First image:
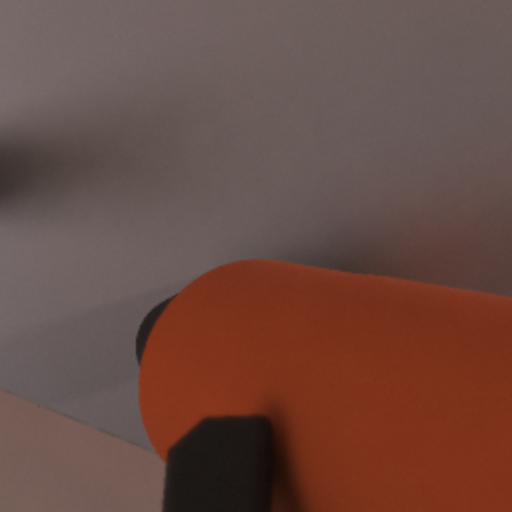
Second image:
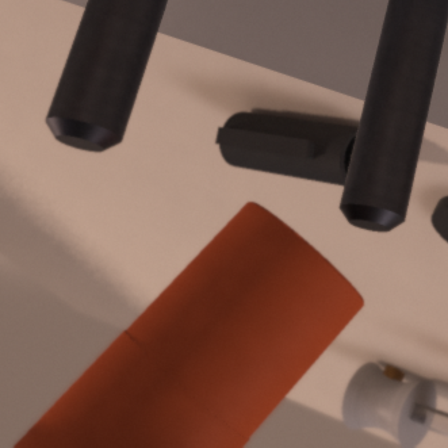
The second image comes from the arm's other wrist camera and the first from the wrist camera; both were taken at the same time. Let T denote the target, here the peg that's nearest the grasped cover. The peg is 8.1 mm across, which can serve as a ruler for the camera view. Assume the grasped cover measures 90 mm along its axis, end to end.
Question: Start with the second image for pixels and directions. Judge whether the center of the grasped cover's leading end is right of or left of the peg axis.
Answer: Left
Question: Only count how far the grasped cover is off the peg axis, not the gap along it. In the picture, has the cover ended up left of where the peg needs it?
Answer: Yes
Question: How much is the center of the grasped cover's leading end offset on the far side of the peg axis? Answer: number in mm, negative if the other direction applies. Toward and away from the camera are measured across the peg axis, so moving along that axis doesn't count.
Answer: -1.0
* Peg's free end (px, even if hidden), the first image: (181, 347)
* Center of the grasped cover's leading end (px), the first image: (250, 375)
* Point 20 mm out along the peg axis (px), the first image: (129, 386)
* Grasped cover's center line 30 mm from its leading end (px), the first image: (427, 437)
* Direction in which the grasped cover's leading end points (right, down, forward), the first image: [-0.51, 0.10, 0.85]
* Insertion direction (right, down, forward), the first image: [-0.03, 0.11, 0.99]
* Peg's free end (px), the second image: (369, 225)
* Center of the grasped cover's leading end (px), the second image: (307, 252)
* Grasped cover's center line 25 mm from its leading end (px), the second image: (149, 426)
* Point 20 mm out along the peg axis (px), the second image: (330, 396)
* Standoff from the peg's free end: 4.8 mm
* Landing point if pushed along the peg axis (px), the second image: (317, 212)
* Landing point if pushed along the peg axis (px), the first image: (258, 366)
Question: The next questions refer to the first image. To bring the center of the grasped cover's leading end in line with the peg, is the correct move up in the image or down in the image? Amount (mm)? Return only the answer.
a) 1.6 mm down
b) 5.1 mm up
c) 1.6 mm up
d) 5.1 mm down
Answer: c
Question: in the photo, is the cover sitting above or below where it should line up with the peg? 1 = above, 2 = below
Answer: 2
